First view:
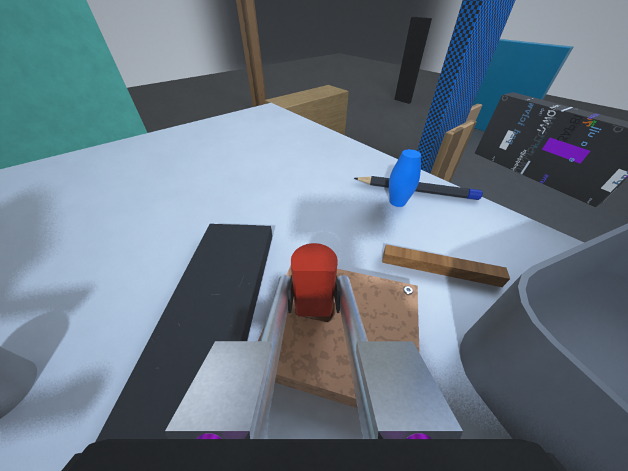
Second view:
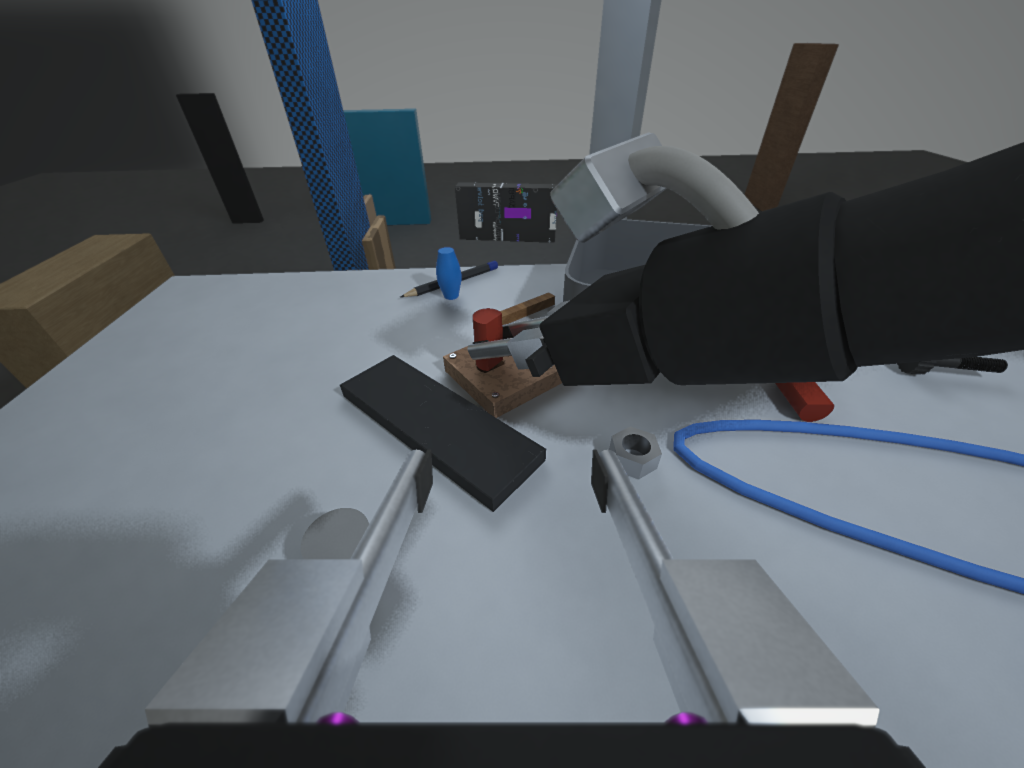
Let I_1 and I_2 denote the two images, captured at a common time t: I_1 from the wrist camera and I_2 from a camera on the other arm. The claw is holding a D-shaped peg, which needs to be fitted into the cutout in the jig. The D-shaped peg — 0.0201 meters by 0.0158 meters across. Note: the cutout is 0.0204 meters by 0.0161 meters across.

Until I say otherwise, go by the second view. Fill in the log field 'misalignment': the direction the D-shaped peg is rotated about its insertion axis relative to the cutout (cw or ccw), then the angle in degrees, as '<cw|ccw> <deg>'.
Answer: ccw 15
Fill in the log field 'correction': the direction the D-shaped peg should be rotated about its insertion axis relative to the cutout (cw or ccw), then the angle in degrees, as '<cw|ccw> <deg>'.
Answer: cw 15
